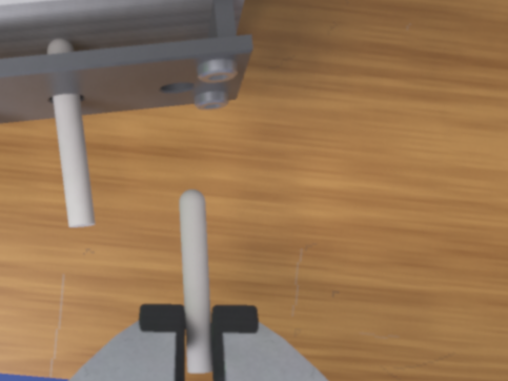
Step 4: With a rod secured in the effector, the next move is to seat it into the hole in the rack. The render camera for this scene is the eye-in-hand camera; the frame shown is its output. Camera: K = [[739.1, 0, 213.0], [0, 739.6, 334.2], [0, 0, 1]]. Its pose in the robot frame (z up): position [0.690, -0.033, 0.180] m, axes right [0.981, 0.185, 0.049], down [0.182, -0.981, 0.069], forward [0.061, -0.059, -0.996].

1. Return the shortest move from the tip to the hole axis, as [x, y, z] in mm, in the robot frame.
[-0.5, -0.1, -1.4]
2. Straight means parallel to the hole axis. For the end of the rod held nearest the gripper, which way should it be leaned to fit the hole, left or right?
right
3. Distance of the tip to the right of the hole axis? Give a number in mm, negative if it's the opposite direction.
0.5
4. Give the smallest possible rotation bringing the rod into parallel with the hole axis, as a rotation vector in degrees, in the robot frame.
[-2, -1, 4]
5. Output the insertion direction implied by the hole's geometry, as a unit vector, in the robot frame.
[-0.29, 0.96, 0.00]
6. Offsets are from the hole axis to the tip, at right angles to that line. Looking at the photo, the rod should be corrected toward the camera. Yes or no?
No
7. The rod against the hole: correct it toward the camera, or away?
away
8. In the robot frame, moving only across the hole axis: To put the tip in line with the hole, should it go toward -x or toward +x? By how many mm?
-x, 0.5 mm
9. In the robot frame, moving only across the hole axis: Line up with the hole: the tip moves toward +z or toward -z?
-z
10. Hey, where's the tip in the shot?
(191, 189)
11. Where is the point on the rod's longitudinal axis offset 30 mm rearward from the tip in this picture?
(199, 355)
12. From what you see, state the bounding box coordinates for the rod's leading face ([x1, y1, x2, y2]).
[185, 188, 197, 190]
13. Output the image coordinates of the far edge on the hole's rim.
(177, 92)
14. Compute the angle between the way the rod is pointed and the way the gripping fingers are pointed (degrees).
60 deg
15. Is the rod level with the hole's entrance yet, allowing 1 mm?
No
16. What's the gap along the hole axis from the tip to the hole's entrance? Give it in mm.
18.3 mm
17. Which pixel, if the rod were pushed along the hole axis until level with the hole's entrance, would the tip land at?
(180, 85)
